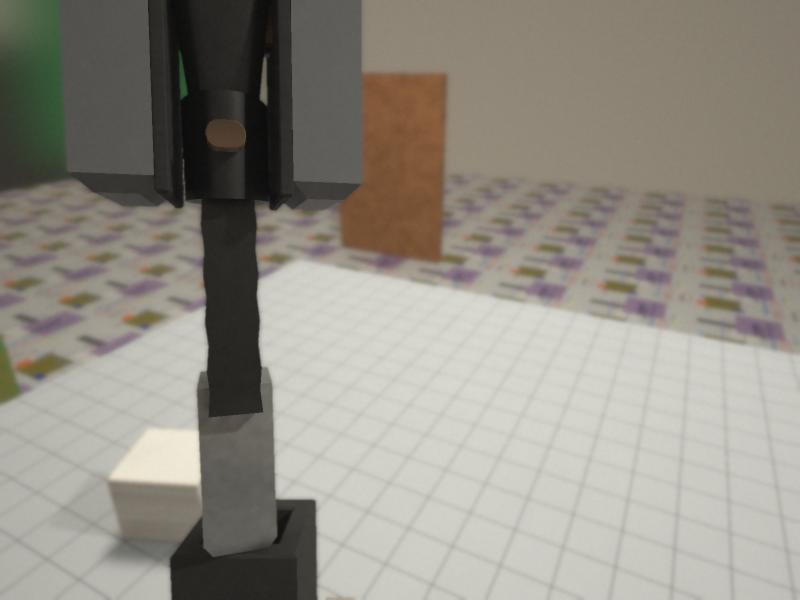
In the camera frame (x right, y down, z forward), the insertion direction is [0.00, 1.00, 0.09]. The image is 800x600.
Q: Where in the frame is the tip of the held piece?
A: (240, 538)
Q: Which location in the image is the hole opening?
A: (250, 523)
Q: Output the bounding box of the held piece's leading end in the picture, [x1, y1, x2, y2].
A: [213, 521, 268, 557]
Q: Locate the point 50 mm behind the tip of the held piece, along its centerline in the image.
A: (226, 164)
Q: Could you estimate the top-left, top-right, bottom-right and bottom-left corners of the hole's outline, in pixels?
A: (226, 507), (293, 507), (278, 542), (202, 542)
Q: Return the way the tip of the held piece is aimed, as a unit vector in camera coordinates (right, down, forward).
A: [0.00, 0.99, 0.12]
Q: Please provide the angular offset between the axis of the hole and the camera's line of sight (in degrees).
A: 63°
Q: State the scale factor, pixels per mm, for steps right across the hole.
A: 7.2
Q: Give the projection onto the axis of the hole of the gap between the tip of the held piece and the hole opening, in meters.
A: 0.000 m
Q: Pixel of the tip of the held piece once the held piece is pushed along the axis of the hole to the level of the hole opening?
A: (240, 540)
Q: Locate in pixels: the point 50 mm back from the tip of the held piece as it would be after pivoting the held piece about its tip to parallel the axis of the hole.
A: (230, 165)
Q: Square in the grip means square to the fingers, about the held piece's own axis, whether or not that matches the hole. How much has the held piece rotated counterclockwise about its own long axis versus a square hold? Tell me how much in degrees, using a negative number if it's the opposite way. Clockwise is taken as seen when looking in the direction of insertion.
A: 0
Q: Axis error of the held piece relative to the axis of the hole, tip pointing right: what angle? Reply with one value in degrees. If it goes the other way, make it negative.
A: 0
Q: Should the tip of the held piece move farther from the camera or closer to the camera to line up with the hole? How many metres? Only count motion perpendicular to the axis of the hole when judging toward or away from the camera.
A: Farther, 0.004 m
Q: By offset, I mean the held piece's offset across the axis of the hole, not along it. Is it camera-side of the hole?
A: Yes.
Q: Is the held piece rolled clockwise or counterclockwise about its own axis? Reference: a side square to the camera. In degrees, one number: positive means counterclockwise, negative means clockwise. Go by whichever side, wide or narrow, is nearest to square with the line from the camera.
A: 0
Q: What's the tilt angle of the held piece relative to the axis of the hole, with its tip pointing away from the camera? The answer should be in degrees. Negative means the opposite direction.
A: 2
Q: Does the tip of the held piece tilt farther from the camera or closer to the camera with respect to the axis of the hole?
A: Farther
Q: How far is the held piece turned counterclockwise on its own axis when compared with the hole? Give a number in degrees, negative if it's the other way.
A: 17
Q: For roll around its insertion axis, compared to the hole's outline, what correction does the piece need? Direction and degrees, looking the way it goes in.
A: Clockwise 17°
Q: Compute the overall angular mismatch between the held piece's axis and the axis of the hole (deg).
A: 2°
